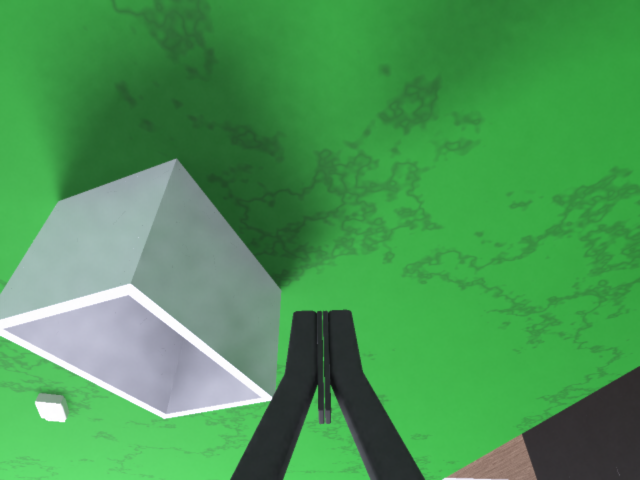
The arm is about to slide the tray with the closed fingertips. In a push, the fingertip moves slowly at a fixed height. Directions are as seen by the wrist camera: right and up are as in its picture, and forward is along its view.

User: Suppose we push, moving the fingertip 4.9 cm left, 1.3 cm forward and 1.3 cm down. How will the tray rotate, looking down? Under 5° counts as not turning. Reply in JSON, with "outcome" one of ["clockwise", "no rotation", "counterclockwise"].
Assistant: {"outcome": "no rotation"}
